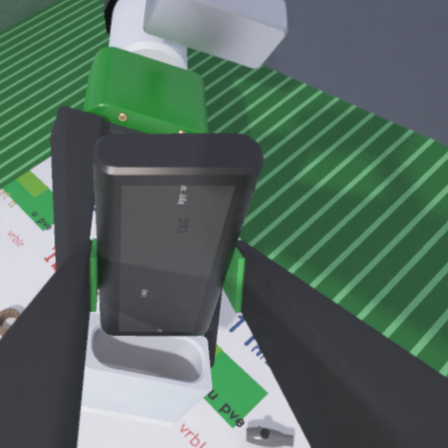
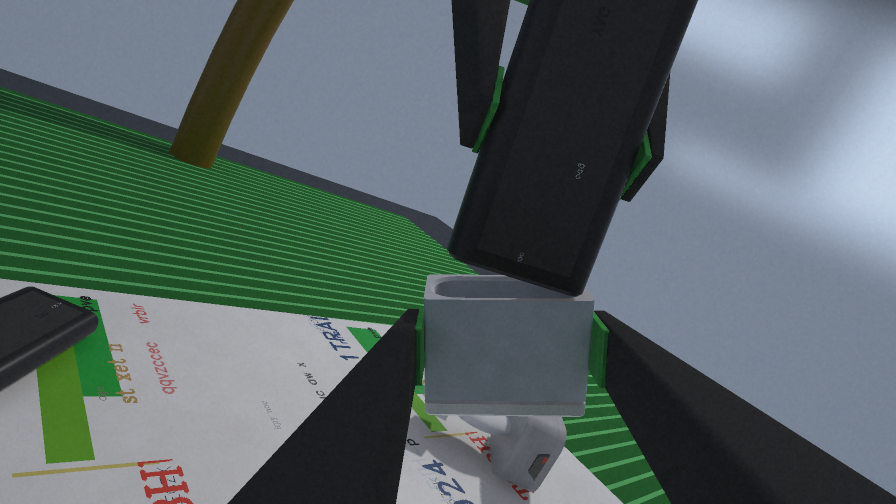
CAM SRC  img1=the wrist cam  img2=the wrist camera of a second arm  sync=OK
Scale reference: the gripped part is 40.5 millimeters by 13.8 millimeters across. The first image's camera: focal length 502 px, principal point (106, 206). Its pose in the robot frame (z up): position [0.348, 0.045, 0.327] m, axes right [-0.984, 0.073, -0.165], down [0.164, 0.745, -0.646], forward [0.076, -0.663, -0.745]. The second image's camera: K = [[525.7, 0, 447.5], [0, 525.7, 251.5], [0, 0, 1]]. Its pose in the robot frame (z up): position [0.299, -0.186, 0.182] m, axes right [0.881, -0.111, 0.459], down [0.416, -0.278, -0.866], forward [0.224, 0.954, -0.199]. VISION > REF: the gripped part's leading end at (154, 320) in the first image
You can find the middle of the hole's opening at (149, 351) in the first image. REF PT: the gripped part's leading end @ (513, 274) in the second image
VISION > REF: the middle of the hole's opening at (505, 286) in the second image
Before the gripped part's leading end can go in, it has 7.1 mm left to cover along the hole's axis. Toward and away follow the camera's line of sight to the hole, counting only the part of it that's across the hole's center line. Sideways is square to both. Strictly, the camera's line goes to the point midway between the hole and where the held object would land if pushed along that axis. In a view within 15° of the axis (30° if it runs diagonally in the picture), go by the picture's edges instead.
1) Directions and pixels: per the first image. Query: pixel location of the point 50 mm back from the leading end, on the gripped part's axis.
(164, 244)
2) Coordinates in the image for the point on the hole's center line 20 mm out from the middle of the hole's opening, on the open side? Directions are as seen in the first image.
(171, 325)
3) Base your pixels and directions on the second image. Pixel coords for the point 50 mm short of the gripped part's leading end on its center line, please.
(576, 100)
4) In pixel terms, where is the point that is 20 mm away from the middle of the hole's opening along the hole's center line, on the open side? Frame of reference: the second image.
(508, 222)
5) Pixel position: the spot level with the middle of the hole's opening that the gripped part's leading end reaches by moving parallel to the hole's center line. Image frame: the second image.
(512, 297)
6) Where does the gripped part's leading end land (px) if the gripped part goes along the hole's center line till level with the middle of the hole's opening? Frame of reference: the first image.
(147, 329)
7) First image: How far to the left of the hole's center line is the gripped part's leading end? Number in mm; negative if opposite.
+6
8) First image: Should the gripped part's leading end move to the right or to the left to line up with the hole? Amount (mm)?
Right, 6 mm
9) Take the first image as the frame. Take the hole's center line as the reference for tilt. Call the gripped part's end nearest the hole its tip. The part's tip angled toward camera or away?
away
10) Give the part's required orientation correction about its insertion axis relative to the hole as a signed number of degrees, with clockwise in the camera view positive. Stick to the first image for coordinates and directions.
3°
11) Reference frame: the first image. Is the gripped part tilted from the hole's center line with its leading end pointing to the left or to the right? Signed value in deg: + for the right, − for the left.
+12
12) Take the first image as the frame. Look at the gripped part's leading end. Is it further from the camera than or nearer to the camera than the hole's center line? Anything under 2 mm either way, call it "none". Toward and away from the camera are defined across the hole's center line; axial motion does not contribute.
Further
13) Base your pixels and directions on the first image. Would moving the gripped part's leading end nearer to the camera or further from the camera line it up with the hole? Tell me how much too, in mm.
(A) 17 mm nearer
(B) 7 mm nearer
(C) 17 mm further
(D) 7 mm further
B
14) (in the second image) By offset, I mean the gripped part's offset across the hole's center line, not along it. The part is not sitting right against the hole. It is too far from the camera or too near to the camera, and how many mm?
Too near to the camera, by 9 mm.
